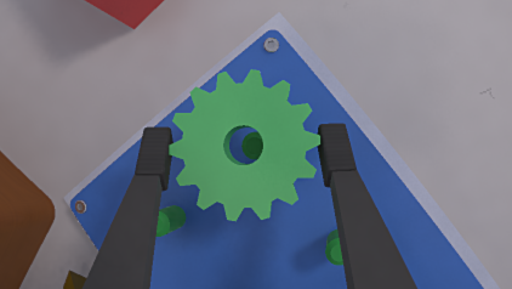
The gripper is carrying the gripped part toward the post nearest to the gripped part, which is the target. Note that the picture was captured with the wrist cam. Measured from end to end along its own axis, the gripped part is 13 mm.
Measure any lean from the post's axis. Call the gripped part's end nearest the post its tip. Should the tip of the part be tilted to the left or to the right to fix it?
The tip should be tilted to the right.
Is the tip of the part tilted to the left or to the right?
The tip is tilted to the left.
